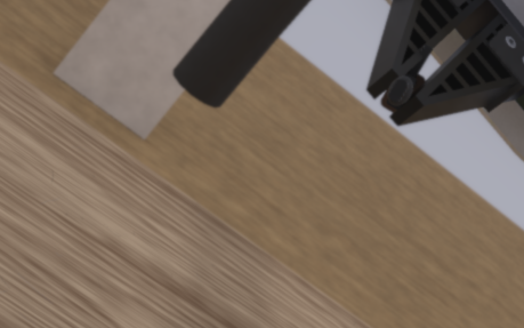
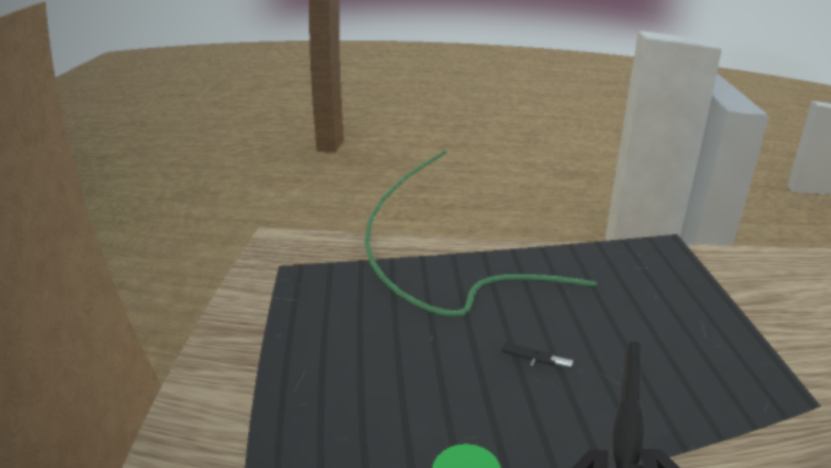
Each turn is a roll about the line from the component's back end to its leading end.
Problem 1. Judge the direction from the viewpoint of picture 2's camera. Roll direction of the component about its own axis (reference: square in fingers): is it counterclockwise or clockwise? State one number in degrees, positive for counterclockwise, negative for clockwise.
-18.2

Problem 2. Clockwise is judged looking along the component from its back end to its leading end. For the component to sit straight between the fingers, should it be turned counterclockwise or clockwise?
counterclockwise

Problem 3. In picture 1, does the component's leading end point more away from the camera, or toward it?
toward
